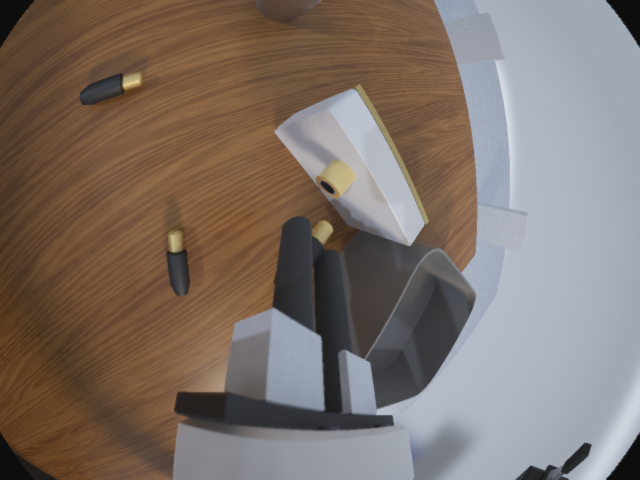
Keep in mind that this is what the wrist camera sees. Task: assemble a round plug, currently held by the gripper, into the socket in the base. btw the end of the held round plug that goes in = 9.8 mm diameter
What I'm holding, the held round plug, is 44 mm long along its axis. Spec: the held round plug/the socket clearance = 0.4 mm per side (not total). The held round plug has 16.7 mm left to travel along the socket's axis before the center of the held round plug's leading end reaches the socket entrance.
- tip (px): (327, 224)
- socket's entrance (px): (327, 187)
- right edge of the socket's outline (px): (334, 193)
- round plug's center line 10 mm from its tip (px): (317, 237)
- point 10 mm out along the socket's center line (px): (316, 199)
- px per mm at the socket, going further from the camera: 0.6
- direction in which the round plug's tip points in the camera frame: [0.54, -0.74, 0.40]
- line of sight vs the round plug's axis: 62.4°
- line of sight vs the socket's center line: 68.3°
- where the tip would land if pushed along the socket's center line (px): (345, 203)
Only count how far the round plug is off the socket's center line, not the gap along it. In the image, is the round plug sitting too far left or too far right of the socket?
Right
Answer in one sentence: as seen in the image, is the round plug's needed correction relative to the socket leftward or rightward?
Its needed correction is leftward.
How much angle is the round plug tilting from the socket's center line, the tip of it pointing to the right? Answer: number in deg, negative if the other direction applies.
-3.1
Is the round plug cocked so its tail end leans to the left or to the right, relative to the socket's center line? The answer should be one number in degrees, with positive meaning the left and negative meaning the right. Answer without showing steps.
-3.1
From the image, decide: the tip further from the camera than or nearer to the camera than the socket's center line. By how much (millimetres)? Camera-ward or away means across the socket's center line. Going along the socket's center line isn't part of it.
1 mm further
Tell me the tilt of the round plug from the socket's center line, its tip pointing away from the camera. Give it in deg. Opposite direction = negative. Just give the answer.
+13.1
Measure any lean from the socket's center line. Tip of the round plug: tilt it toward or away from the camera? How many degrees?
Toward, 13.1°
